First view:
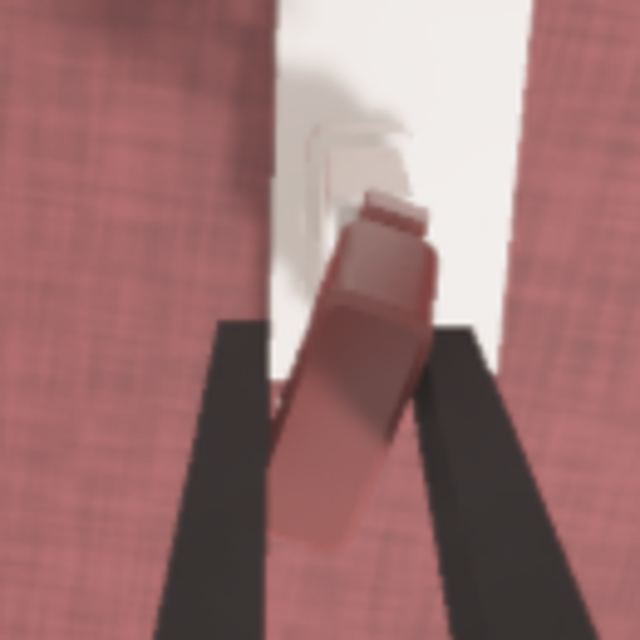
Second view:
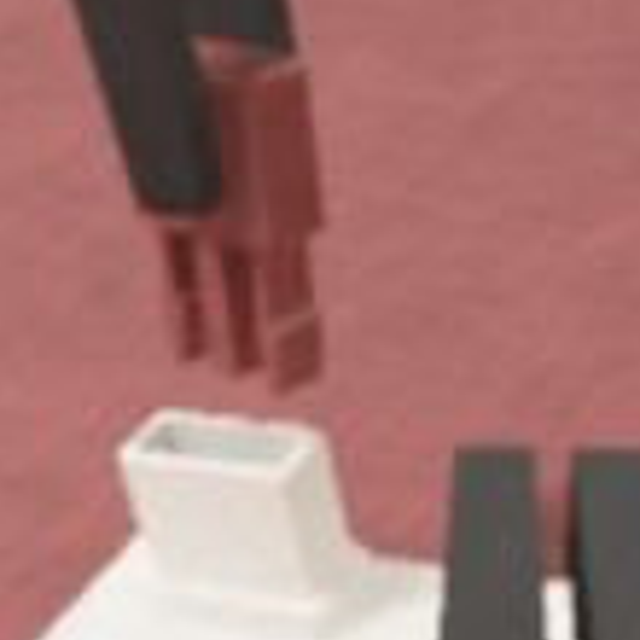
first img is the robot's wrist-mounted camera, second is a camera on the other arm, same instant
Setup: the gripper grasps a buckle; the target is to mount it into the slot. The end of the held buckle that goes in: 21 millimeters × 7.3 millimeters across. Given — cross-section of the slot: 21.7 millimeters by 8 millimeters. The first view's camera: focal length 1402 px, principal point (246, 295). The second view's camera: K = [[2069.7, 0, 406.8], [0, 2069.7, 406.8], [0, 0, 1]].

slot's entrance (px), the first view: (365, 290)
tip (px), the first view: (370, 274)
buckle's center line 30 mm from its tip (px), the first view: (343, 390)
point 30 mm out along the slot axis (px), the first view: (380, 407)
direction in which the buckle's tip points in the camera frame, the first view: [0.17, -0.37, 0.91]
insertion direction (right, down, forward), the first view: [0.03, -0.40, 0.92]
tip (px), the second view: (248, 368)
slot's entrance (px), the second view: (220, 442)
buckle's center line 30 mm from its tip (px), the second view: (214, 124)
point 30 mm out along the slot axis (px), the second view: (162, 224)
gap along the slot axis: 11.1 mm
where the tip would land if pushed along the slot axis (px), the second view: (267, 446)
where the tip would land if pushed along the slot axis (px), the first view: (365, 238)
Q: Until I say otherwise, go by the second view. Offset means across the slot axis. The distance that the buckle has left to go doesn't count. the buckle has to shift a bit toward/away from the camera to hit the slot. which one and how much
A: away, 3.9 mm
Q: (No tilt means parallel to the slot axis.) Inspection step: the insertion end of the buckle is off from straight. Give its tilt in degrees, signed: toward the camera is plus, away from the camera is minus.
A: 6°
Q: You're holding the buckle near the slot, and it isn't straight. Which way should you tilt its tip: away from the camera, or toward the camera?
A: away
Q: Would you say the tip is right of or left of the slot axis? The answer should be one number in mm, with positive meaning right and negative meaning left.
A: 5.5
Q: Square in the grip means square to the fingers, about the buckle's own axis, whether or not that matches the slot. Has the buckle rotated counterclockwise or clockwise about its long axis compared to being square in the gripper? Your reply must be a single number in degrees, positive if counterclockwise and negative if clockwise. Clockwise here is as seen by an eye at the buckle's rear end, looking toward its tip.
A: -16
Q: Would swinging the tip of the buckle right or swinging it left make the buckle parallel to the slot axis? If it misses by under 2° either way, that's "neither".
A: right
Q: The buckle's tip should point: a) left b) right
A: b
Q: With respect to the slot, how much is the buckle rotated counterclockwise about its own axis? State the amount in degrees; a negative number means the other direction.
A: -16
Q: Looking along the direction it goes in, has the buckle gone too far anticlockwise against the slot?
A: No
